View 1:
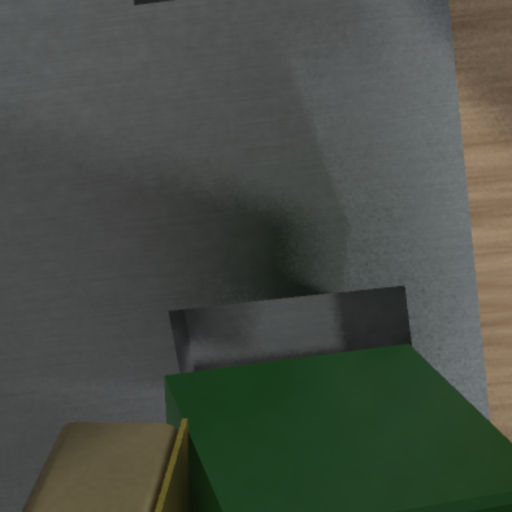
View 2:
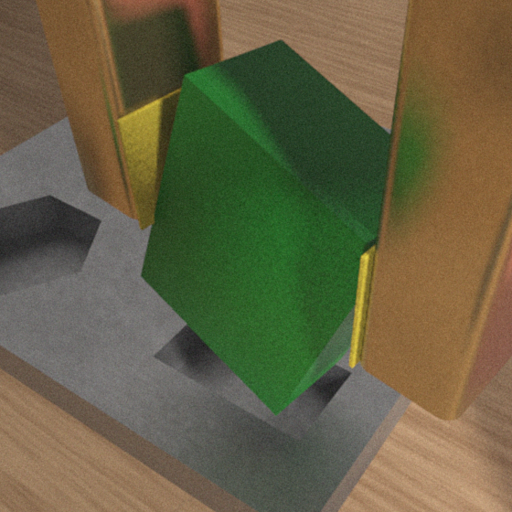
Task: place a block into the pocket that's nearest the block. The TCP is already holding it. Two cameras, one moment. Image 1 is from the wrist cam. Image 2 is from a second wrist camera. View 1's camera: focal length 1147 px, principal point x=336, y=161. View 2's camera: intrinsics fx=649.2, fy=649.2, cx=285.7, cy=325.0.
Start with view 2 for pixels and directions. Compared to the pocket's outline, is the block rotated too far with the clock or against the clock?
with
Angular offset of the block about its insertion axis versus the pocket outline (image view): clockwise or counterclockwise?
clockwise
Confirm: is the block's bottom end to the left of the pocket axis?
yes
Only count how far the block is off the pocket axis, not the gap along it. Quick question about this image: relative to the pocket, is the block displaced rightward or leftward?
It's displaced leftward.
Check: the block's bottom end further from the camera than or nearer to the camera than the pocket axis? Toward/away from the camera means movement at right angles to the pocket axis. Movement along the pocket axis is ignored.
nearer
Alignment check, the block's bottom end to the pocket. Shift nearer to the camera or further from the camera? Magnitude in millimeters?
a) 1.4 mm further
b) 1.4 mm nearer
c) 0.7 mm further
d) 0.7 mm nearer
a
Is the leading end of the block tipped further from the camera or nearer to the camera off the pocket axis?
further
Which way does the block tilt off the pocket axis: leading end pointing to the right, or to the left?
left
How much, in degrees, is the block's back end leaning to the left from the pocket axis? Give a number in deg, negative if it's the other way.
-17
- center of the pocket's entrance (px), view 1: x=294, y=355
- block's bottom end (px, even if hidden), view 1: x=290, y=418
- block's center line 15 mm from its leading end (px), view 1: x=324, y=471
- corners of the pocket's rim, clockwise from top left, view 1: x=168, y=310, x=404, y=285, x=418, y=399, x=189, y=422
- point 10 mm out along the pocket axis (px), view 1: x=290, y=391
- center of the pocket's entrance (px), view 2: x=251, y=364
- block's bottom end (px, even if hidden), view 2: x=241, y=320
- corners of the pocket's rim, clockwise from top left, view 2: x=152, y=356, x=211, y=300, x=351, y=372, x=299, y=441
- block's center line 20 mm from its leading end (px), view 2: x=276, y=246
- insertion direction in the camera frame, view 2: [0.00, 0.67, 0.74]
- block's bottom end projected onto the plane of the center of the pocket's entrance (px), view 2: x=245, y=371
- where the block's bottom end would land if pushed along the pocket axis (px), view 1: x=296, y=367
